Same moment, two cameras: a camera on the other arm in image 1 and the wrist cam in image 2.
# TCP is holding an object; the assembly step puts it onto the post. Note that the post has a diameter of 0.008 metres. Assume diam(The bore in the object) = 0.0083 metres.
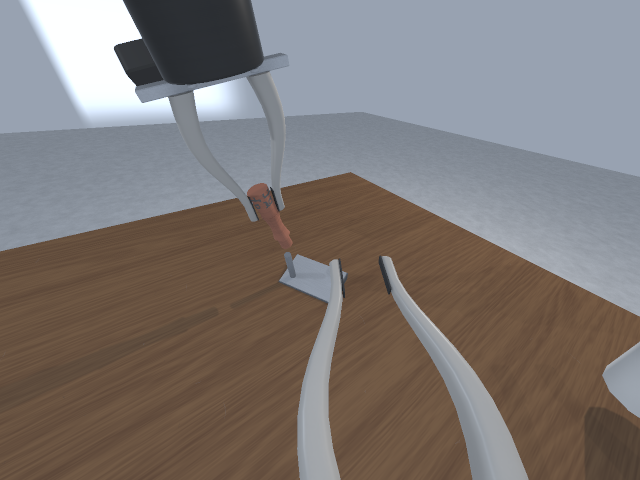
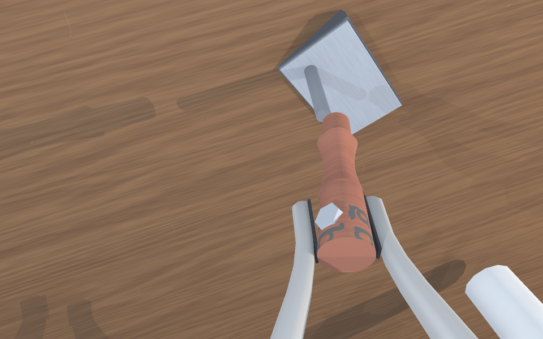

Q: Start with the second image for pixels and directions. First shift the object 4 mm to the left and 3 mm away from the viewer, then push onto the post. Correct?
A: Not yet. Tilt the object's back end 7 degrees to the right and 7 degrees away from the viewer, pivoting on its leading end. Then make that move, and push it straight on.
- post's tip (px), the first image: x=287, y=254
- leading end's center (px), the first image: x=286, y=244
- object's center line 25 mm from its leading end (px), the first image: x=278, y=229
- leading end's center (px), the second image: x=335, y=123
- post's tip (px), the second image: x=323, y=116
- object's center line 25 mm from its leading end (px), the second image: x=338, y=155
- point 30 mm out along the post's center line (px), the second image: x=335, y=155
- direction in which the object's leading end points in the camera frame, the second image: [0.08, -0.66, 0.75]
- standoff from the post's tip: 12 mm
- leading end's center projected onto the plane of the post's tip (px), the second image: x=330, y=108
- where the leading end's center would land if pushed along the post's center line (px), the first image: x=288, y=250
